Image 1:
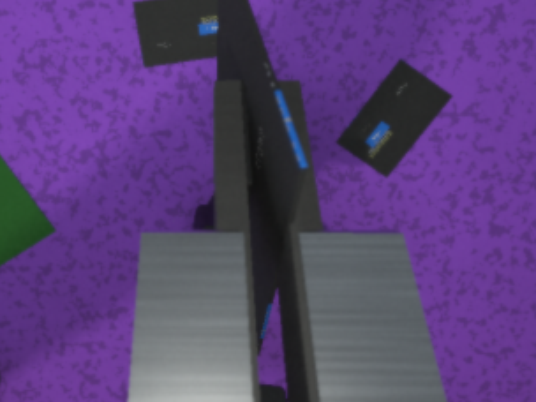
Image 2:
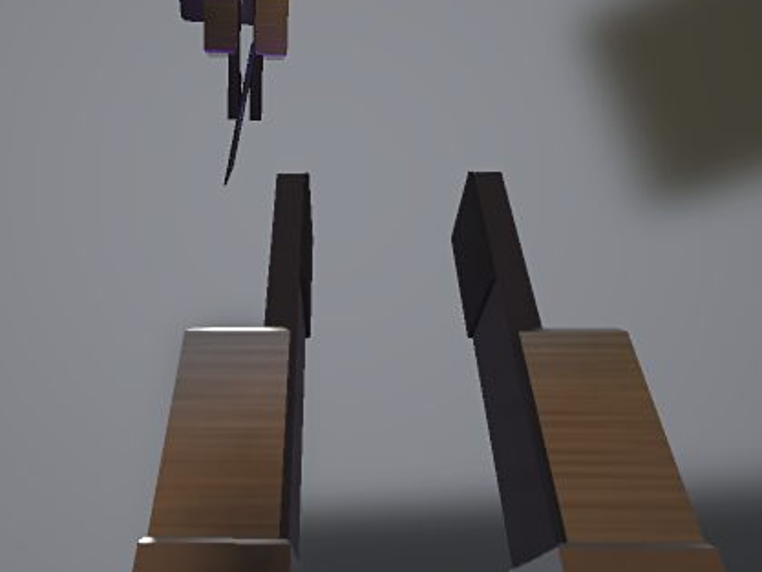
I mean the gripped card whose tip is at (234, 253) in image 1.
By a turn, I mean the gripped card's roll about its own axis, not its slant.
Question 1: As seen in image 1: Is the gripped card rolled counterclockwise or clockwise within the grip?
counterclockwise
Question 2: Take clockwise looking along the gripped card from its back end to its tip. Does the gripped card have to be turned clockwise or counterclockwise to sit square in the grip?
clockwise
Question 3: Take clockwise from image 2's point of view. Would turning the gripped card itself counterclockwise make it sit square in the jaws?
yes
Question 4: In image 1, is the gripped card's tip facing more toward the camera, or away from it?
away
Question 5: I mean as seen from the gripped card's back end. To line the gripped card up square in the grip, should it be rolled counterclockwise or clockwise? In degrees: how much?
clockwise, 9.9°
